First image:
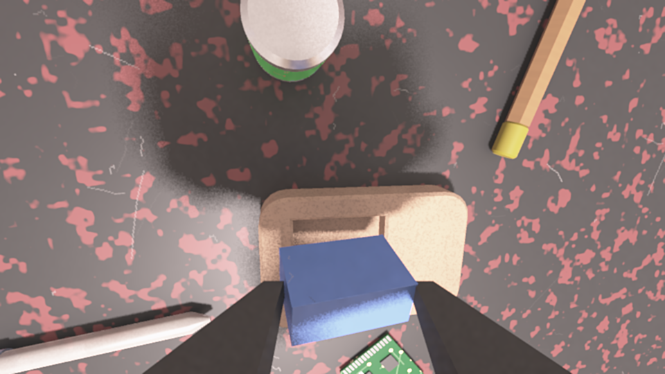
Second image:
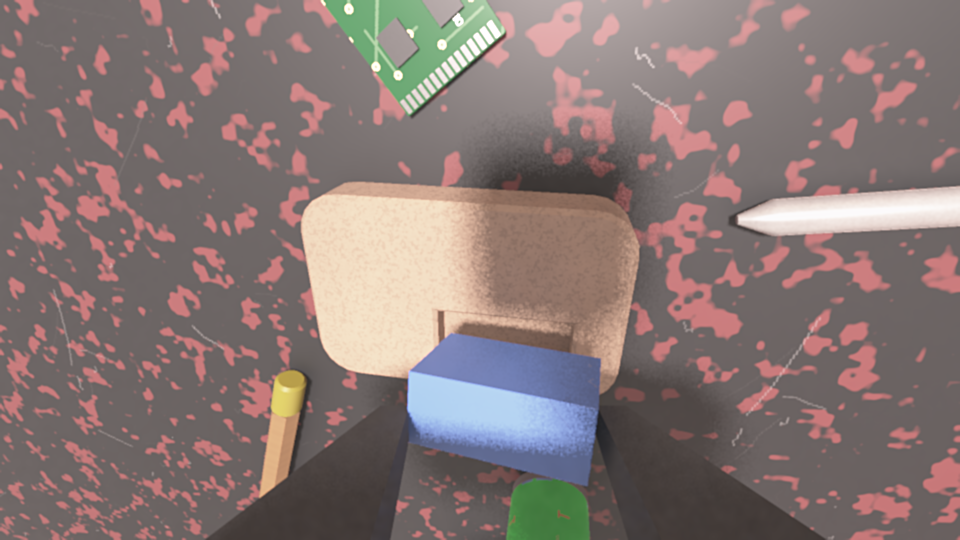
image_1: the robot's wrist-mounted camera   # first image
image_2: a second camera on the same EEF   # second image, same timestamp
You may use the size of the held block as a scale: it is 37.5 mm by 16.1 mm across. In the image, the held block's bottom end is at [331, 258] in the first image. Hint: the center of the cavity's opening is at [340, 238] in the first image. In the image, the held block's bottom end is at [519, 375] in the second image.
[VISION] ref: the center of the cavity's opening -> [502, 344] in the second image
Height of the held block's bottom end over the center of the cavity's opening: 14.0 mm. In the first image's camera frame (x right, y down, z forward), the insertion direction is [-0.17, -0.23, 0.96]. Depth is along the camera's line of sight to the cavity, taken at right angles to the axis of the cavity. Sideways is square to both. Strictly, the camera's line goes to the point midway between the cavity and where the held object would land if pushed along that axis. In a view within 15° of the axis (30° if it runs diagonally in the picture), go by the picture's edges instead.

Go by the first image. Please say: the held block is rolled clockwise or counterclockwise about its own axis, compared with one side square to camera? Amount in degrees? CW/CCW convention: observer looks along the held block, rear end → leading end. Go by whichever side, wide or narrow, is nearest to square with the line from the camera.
21.4° clockwise

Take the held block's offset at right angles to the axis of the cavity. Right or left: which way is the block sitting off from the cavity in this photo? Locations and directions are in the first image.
left

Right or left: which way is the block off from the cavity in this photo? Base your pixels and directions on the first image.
It's off to the left.

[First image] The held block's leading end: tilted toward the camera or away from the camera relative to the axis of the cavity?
Toward

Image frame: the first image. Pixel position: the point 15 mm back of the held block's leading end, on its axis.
[345, 289]

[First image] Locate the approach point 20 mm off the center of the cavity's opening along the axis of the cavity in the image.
[352, 261]

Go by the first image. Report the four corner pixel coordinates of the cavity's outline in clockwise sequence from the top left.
[292, 221], [386, 216], [384, 254], [293, 260]

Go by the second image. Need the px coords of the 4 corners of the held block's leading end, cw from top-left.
[451, 332], [601, 358], [593, 420], [447, 390]

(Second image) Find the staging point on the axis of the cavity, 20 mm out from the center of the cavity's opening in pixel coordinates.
[492, 392]

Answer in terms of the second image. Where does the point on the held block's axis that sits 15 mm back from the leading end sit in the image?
[506, 403]

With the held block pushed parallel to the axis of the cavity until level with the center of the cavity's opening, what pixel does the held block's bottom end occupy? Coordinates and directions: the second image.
[524, 342]

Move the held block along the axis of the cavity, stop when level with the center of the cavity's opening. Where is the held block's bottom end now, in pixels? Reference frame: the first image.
[326, 242]
